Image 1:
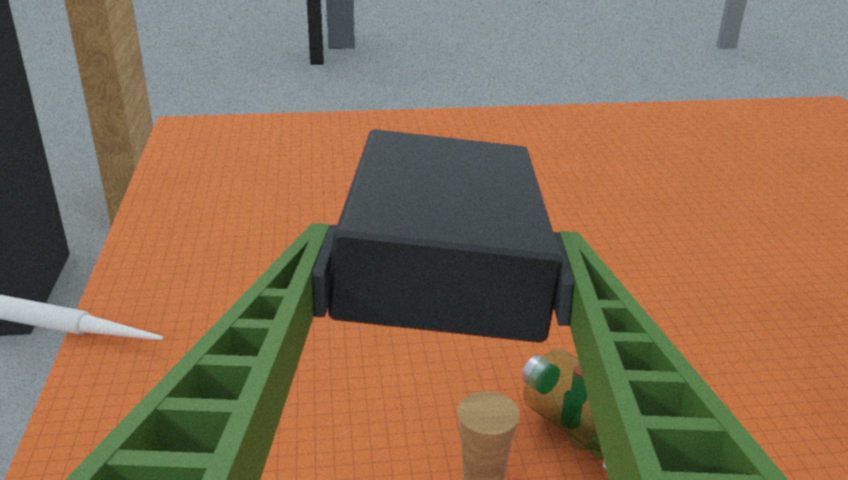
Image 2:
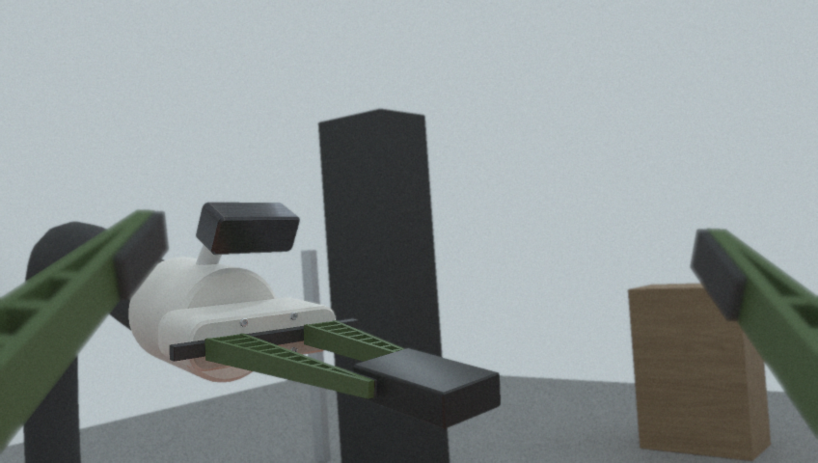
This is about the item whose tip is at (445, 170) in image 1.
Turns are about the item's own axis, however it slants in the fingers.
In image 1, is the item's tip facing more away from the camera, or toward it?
Away

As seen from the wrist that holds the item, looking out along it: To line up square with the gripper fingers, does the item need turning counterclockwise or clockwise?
Counterclockwise

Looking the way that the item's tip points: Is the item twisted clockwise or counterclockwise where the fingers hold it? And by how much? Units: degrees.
Clockwise, 5 degrees
